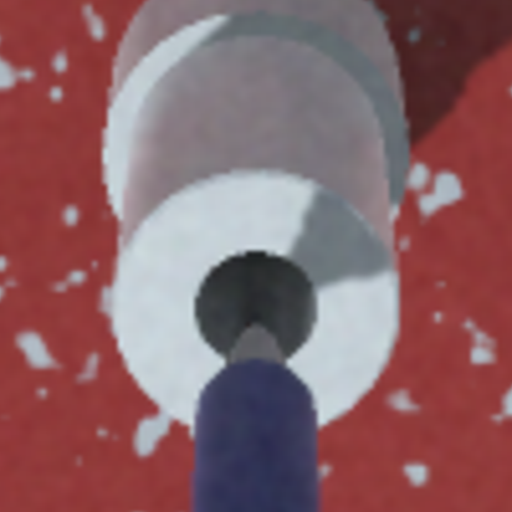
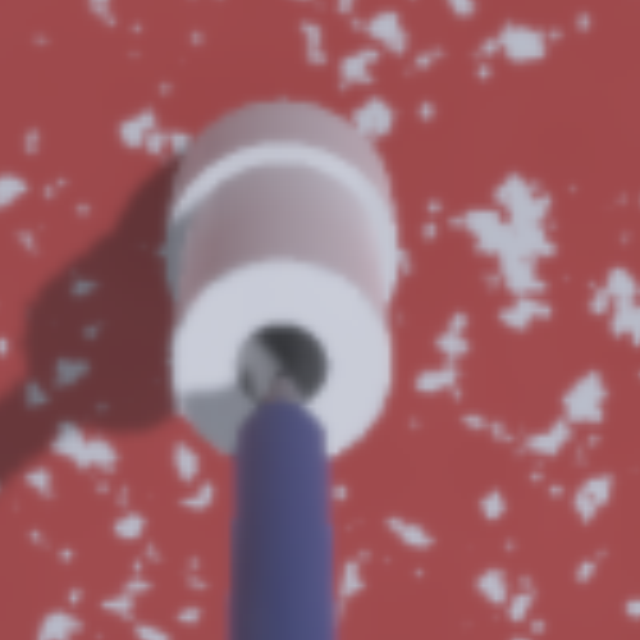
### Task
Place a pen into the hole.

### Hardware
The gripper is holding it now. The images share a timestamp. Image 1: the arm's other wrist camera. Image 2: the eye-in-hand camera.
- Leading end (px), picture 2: [281, 373]
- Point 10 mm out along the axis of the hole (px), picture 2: [281, 402]
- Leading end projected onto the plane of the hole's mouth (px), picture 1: [256, 309]
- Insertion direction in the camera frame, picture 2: [0.00, -0.36, 0.93]
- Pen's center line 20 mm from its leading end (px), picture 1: [256, 422]
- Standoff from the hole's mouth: 2 mm
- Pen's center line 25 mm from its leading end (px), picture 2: [281, 470]
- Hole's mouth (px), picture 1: [256, 309]
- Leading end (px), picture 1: [256, 318]
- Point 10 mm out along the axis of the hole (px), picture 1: [256, 358]
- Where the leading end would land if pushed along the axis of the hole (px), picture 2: [281, 366]
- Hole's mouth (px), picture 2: [281, 366]
